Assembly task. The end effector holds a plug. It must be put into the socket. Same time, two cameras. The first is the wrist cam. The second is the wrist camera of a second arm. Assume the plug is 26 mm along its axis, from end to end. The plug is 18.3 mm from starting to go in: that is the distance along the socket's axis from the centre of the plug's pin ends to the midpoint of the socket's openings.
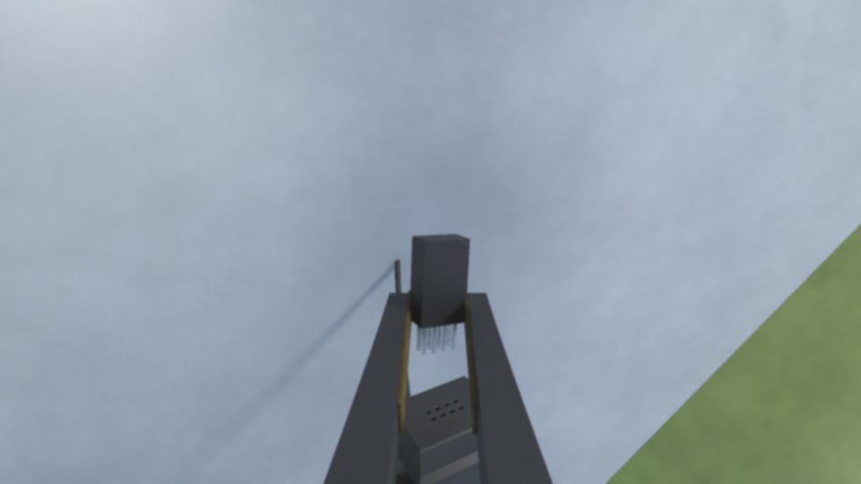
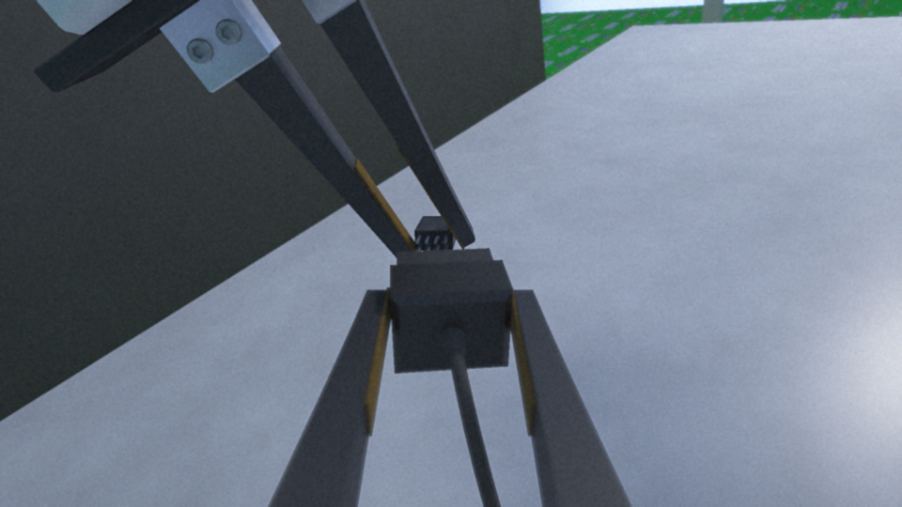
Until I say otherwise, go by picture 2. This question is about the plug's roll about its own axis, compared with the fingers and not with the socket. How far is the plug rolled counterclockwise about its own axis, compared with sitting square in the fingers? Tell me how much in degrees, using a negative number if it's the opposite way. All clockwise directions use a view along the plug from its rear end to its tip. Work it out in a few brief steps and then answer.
Across its tip, its midline runs from [416, 247] to [445, 247]
Square in the fingers, that would run from [418, 254] to [443, 240]
So it's rolled about 28° counterclockwise
Answer: 28

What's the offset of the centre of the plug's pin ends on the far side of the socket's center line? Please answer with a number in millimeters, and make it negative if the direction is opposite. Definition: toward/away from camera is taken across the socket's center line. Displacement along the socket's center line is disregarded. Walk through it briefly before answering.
Picture 2: tip at [430, 247], socket at [443, 280]
Picture 1: tip at [435, 350], socket at [444, 409]
Let g be the gap along the axis, d the offset away from picture 2's camera, and s the offset to the right in picture 2
s ≈ -1.9 mm
In picture 2 it looks 9.6 mm out along the axis: 0.51 g - 0.86 d - 0.01 s = 9.6
In picture 1 it looks 12.9 mm out along the axis: 0.74 g + 0.62 d + 0.25 s = 12.9
Solving: g = 18.3 mm, d = -0.3 mm
Answer: -0.3

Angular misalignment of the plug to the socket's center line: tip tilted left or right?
left

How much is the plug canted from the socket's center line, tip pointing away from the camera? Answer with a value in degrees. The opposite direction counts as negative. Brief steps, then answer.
Tip at [430, 247]
20 mm back along its center line: [438, 229]
If it were straight, that would be at [426, 218]
The difference has a component of 12.0 px away from the camera
At about 2.91 px/mm, that's 12.0 / 2.91 = 4.1 mm
Its rear end leans asin(4.1 / 20) = 12° that way, so its tip points towards the camera
Answer: -12

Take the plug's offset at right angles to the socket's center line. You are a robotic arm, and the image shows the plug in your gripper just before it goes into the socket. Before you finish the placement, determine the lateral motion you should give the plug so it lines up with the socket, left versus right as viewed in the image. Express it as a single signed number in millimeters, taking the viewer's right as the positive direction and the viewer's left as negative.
+1.9 mm
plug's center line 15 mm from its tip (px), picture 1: [438, 286]
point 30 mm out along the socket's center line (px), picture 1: [442, 303]
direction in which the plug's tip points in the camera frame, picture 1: [-0.04, 0.98, 0.18]
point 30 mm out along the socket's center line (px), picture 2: [434, 229]
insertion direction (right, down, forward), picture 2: [0.09, 0.47, -0.88]
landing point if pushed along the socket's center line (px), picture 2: [435, 280]
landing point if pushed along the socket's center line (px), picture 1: [437, 412]
